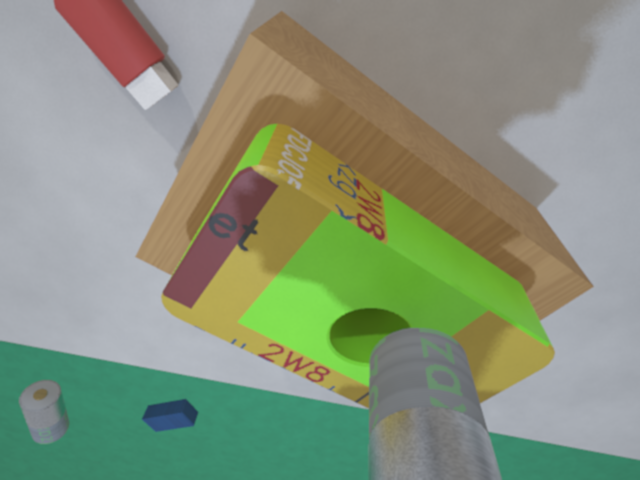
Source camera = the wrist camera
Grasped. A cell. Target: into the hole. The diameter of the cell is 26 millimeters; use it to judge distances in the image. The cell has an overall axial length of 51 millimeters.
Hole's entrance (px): [370, 339]
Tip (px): [417, 363]
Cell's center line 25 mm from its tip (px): [428, 449]
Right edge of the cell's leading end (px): [467, 362]
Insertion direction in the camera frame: [0.07, -0.58, 0.81]
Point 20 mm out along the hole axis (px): [373, 396]
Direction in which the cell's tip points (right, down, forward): [0.12, -0.47, 0.87]
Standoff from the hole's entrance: 15 mm
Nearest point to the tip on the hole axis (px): [372, 379]
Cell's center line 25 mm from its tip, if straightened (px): [432, 458]
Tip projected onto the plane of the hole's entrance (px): [411, 322]
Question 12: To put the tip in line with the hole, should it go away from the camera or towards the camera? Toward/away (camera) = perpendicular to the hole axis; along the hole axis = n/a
Away
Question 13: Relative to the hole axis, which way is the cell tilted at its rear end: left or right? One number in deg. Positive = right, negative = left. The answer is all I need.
-1
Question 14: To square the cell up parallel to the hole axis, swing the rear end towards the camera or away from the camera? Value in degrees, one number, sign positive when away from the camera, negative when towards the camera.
7
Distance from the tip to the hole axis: 14 mm
